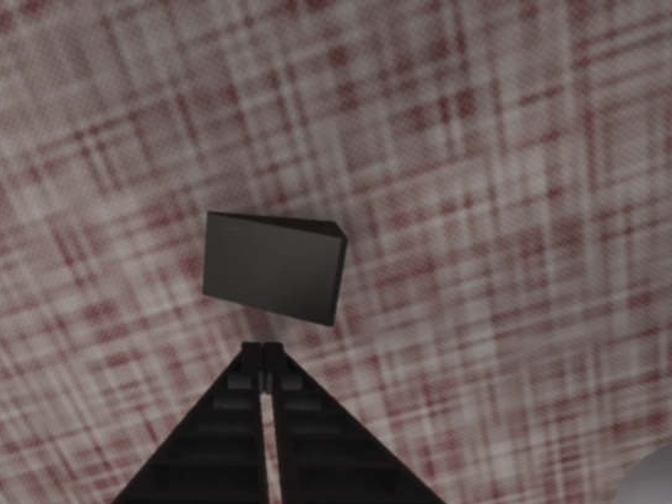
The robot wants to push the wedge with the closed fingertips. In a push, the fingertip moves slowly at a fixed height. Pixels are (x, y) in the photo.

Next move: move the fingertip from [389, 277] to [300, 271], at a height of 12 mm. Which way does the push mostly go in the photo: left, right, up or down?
left

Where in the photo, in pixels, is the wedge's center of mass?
[284, 265]

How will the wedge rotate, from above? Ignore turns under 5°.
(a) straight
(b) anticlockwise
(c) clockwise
a
